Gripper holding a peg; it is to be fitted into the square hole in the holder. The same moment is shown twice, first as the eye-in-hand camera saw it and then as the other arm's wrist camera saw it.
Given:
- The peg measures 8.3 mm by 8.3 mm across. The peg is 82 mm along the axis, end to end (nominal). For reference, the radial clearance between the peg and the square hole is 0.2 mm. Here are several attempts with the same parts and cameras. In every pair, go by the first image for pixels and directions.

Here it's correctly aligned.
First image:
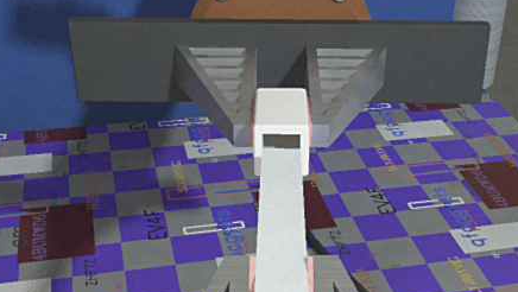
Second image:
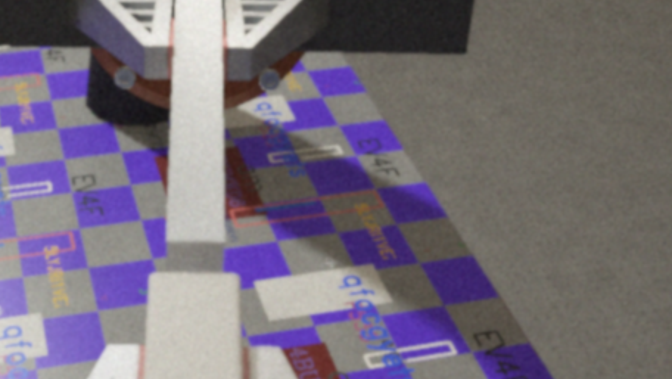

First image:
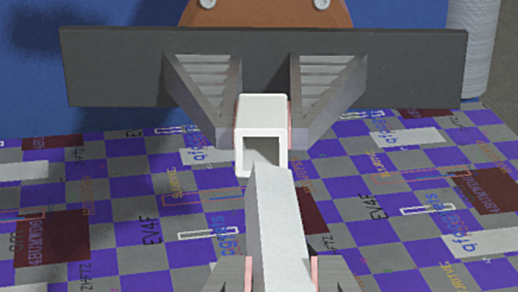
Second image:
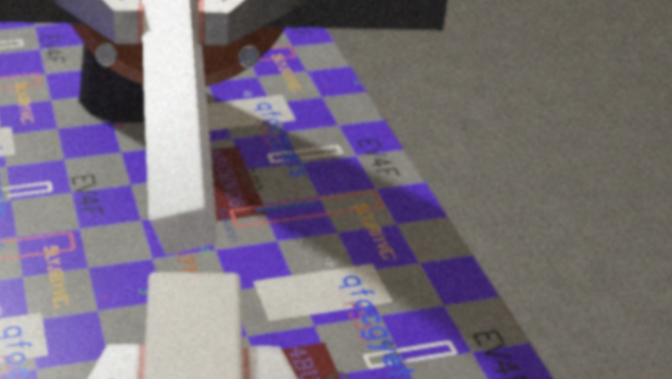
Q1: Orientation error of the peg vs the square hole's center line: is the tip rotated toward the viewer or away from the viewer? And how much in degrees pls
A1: 4° away
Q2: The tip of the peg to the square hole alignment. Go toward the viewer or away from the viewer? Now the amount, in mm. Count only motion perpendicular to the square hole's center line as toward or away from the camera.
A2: 0.4 mm toward
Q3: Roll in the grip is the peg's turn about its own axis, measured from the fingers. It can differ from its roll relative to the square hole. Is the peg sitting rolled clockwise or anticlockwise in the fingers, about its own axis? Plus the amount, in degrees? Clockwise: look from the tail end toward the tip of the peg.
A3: 16° clockwise

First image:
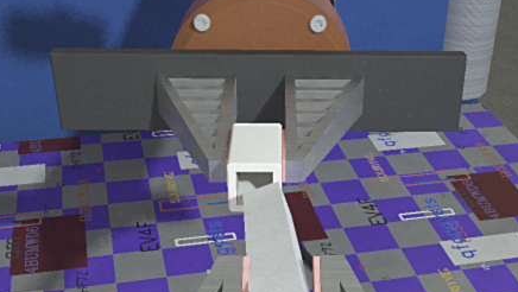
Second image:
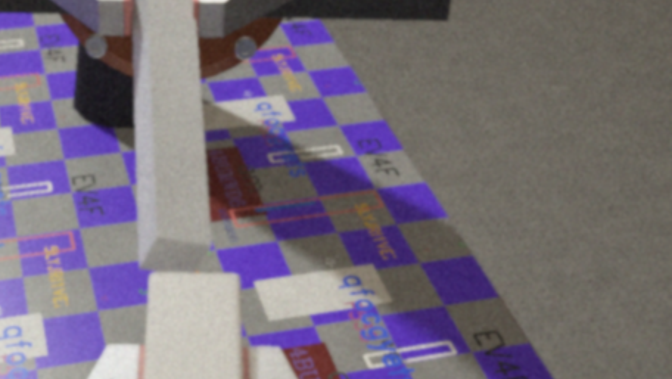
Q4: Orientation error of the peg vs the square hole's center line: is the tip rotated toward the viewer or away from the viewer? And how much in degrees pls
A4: 11° away
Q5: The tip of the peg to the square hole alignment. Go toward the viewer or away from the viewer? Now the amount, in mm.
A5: 0.5 mm away
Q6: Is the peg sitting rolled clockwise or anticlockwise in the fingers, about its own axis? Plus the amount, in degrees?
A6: 20° anticlockwise
